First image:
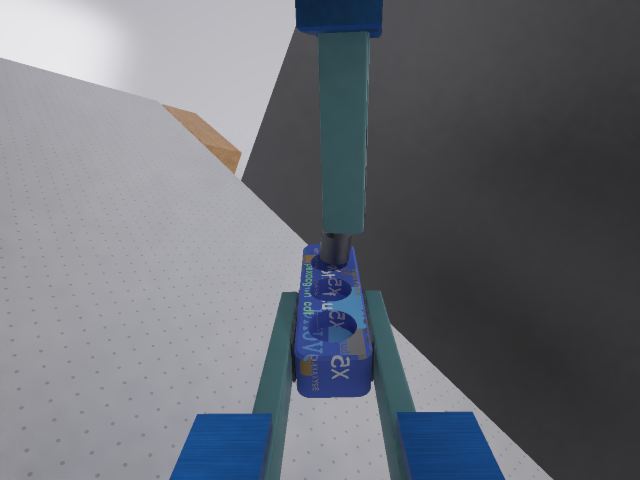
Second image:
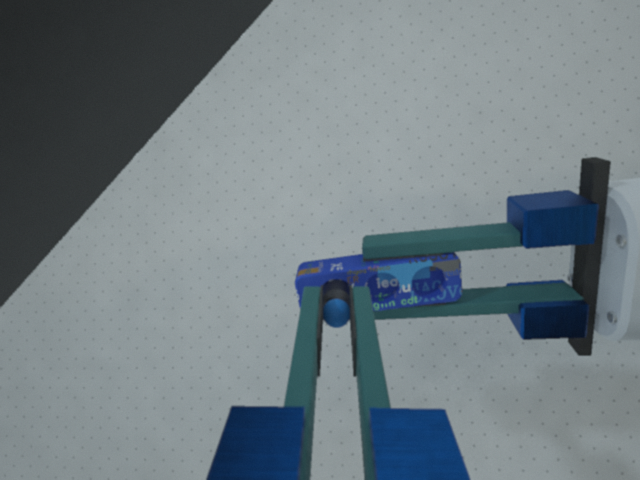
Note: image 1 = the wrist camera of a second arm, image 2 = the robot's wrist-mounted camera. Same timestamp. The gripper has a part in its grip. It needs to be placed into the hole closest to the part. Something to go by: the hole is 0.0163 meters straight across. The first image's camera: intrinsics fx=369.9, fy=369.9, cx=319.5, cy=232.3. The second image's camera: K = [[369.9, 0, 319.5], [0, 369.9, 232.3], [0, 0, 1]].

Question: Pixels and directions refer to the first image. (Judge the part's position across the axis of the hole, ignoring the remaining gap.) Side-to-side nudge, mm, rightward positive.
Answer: -2 mm
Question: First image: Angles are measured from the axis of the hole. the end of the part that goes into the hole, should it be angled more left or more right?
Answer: right
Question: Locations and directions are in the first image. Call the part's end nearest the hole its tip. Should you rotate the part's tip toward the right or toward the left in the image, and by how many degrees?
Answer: Toward the right, 6°
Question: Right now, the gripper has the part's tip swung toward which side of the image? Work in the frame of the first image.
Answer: Left
